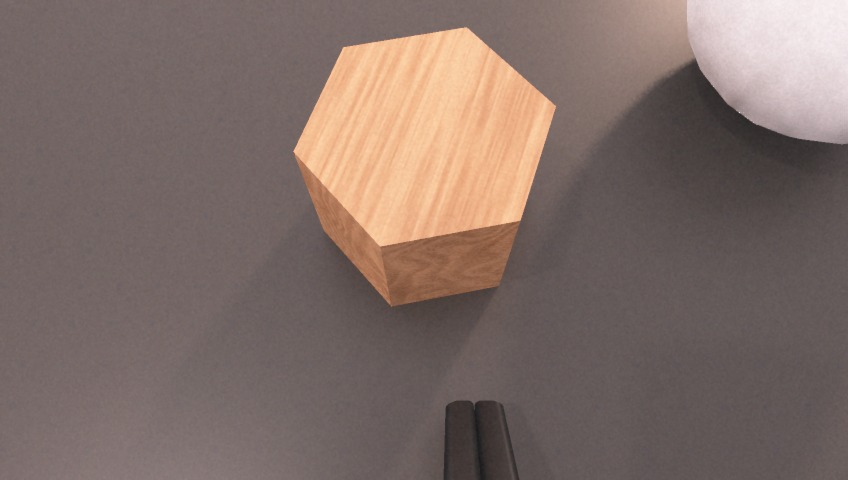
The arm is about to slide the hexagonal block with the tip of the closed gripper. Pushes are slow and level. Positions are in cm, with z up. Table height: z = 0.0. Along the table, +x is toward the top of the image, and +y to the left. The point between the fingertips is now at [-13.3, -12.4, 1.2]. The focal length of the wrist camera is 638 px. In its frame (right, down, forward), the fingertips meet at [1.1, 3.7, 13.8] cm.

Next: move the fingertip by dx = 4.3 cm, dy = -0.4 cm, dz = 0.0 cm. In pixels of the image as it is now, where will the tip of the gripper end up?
[484, 225]

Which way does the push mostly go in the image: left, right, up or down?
up

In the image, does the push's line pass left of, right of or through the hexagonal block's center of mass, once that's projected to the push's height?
Right of it

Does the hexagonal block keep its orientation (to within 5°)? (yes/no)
no

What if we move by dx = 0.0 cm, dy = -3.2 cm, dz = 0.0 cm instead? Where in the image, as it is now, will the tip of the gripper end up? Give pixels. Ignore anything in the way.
[622, 409]

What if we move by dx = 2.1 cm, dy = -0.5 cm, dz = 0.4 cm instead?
[494, 311]
